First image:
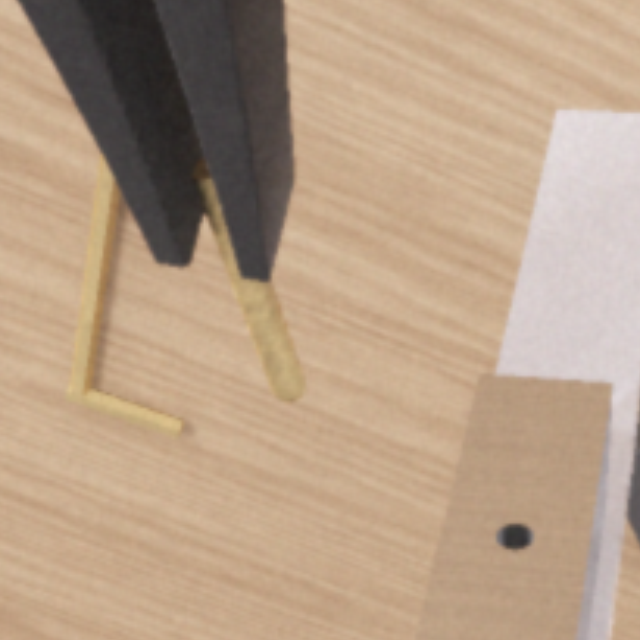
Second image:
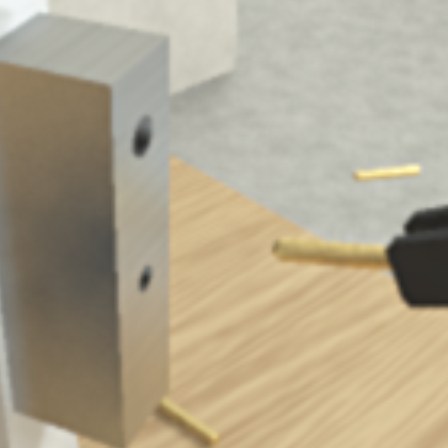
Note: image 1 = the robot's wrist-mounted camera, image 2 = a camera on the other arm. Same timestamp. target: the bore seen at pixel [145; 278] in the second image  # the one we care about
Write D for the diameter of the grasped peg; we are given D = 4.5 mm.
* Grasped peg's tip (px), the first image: x=293, y=397
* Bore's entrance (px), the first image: x=515, y=536
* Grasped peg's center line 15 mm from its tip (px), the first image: x=257, y=299
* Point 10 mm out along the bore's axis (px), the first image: x=514, y=473
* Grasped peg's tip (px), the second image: x=273, y=248
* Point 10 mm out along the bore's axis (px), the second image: x=201, y=295
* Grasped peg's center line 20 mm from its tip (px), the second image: x=380, y=258
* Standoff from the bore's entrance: 11.6 mm
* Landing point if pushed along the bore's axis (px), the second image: x=215, y=233
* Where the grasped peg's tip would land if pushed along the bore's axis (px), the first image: x=303, y=470
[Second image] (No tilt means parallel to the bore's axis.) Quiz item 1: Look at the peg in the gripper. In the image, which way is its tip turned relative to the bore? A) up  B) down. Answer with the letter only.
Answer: B
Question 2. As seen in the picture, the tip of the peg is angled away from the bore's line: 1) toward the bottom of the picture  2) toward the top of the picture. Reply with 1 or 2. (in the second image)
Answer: 1
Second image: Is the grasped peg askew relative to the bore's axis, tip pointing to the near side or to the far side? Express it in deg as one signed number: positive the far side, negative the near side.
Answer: -3
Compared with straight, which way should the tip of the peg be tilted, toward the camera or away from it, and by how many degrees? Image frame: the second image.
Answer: Away from the camera, 3°
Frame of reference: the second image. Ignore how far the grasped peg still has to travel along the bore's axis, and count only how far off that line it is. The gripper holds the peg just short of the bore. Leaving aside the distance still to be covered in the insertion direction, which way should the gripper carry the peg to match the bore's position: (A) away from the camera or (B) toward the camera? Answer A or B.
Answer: B
